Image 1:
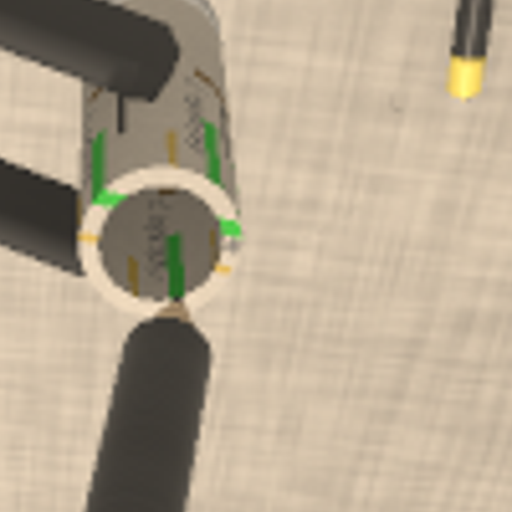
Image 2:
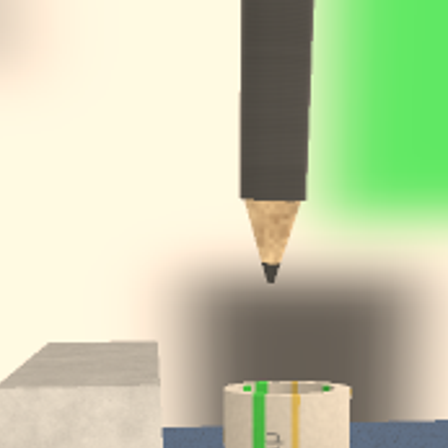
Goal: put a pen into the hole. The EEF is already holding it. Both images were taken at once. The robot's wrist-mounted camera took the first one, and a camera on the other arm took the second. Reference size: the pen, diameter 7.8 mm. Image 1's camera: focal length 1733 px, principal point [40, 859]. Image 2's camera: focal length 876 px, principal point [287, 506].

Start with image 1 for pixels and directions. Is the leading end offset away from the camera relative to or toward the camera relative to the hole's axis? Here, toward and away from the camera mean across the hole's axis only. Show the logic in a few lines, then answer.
Image 1: leading end at [178, 299], hole at [160, 244]
Image 2: leading end at [270, 282], hole at [287, 387]
Let g be the gap along the axis, d the offset away from image 1's camera, and s the offset to the right in image 1
s ≈ 1.4 mm
In image 1 it looks 4.7 mm out along the axis: 0.49 g + 0.87 d - 0.01 s = 4.7
In image 2 it looks 12.6 mm out along the axis: 0.99 g + 0.04 d + 0.11 s = 12.6
Solving: g = 12.6 mm, d = -1.7 mm
So: Toward
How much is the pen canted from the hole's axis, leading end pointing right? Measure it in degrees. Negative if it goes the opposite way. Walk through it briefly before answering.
Leading end at [178, 299]
30 mm back along its center line: [137, 501]
If it were straight, that would be at [190, 503]
The difference has a component of 52.6 px left
At about 12.76 px/mm, that's 52.6 / 12.76 = 4.1 mm
Its rear end leans asin(4.1 / 30) = 8° that way, so its leading end points right
So: 8
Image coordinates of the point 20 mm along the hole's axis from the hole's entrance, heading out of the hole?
[165, 361]
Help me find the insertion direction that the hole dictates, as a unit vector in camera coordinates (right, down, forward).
[0.02, -0.75, 0.66]
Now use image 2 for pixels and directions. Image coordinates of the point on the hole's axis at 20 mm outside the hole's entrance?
[287, 217]
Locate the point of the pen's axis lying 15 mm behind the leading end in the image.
[274, 148]
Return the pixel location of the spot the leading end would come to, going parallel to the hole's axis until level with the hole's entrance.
[271, 387]
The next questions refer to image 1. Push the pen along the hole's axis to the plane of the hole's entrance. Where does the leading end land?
[174, 228]
